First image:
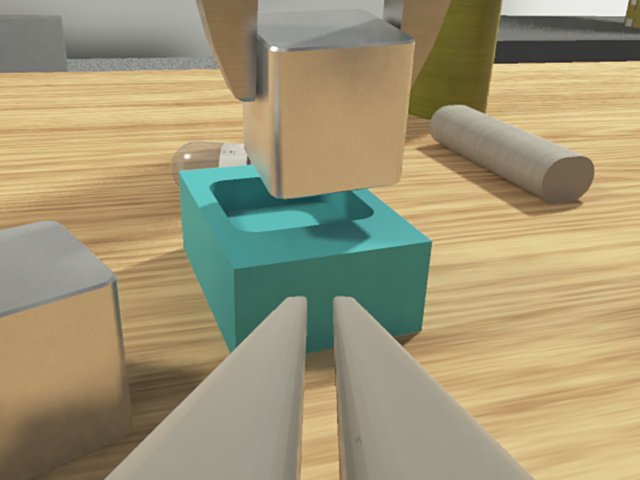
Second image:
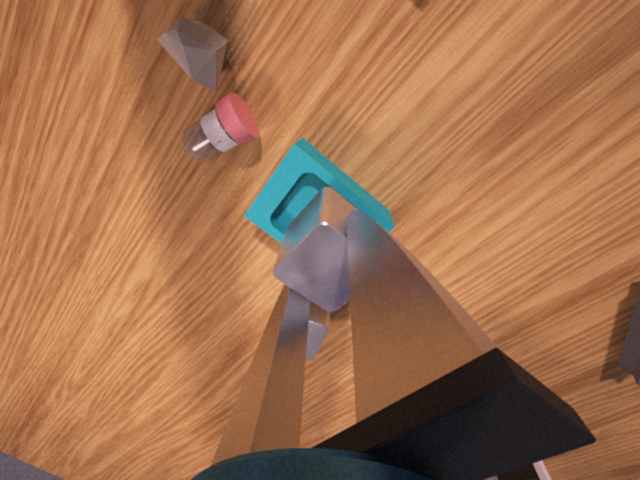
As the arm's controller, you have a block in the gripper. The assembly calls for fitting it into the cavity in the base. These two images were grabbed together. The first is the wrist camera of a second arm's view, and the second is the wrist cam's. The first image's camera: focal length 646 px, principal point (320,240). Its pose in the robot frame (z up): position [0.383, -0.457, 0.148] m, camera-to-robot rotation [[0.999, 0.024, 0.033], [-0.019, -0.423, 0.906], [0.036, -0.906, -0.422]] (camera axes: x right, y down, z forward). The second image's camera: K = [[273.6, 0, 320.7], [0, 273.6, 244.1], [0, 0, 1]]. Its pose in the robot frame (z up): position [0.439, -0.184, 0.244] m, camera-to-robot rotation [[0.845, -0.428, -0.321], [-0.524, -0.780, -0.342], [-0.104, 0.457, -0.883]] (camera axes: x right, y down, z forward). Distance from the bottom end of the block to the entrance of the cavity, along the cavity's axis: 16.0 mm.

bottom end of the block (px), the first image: (319,164)
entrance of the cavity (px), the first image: (288,198)
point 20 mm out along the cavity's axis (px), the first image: (289,146)
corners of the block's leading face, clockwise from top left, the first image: (243,146), (354,134), (403,183), (275,200)
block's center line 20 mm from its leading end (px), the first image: (320,109)
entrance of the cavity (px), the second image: (313,217)
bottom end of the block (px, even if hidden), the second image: (330,228)
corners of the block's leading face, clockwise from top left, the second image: (326,184), (376,226), (333,265), (284,230)
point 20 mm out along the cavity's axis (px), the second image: (309,229)
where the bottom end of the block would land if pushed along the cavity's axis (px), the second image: (331,219)
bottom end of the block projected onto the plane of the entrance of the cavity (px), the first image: (317,206)
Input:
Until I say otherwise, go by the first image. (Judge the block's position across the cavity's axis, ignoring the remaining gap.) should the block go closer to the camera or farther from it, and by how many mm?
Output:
farther from the camera, 7.5 mm
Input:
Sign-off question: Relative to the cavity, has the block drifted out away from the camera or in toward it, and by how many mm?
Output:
In toward the camera, 7.5 mm
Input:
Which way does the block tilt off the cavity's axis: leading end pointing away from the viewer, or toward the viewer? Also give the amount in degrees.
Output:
6° away
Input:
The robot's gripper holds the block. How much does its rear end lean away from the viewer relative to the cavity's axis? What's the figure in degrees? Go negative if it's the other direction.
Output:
-6
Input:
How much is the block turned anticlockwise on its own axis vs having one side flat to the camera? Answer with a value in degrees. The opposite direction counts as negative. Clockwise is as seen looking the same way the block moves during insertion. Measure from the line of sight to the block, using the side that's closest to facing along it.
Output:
19
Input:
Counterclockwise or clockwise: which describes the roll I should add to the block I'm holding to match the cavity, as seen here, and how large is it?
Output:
Counterclockwise, 2°.
